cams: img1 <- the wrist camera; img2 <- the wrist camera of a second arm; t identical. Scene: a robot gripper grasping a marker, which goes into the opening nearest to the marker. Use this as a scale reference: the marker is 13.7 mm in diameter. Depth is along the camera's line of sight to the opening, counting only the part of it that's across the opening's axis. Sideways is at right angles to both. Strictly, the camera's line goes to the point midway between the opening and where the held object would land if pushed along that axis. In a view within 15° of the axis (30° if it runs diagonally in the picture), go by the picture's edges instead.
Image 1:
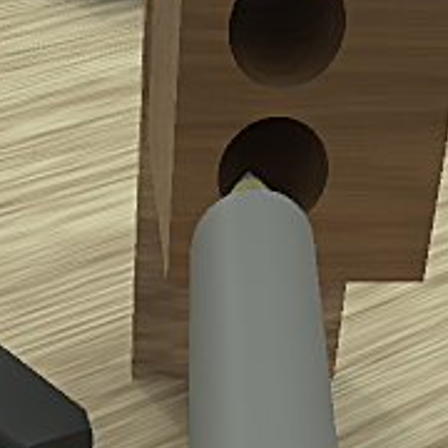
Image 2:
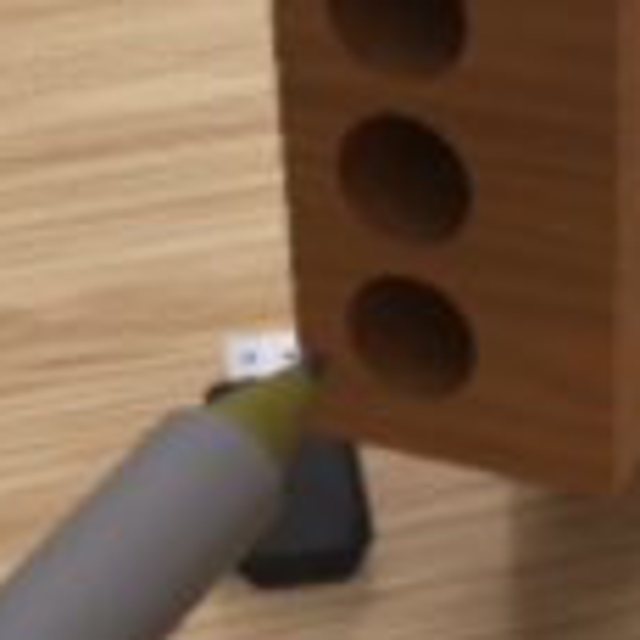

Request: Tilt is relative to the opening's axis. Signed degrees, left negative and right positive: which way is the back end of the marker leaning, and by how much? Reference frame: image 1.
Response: -4.7°

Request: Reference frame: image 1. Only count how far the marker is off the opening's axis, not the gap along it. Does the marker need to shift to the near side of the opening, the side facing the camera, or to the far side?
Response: far

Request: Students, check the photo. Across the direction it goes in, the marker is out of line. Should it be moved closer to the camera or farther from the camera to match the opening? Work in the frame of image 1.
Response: Farther

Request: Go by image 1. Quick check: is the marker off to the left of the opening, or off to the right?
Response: It's off to the left.
